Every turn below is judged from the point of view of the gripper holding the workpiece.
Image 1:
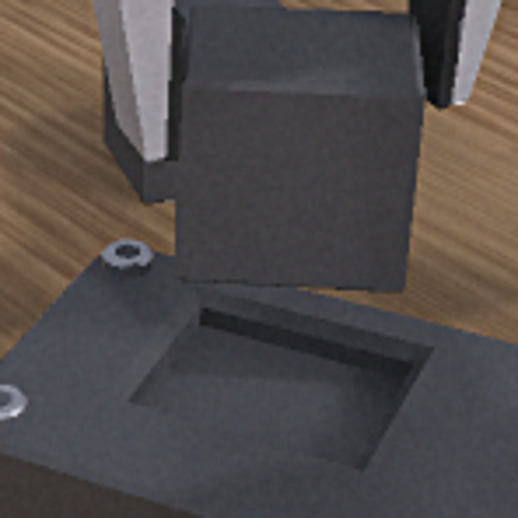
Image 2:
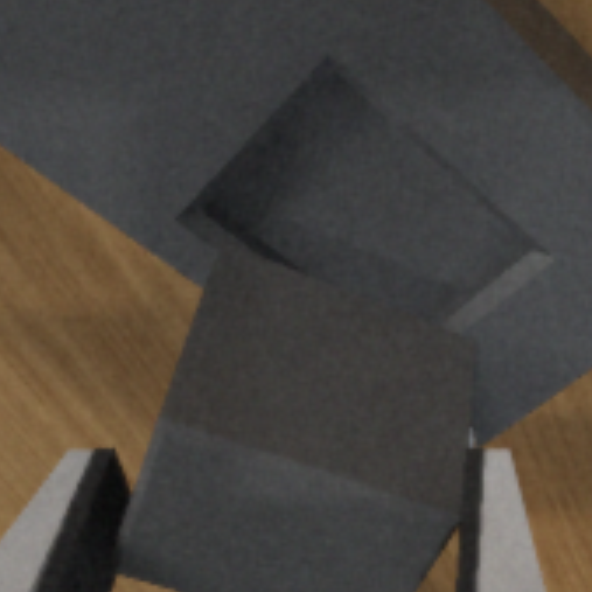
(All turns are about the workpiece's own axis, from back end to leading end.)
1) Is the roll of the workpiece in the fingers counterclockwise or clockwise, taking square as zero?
clockwise

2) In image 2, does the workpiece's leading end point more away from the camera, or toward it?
away
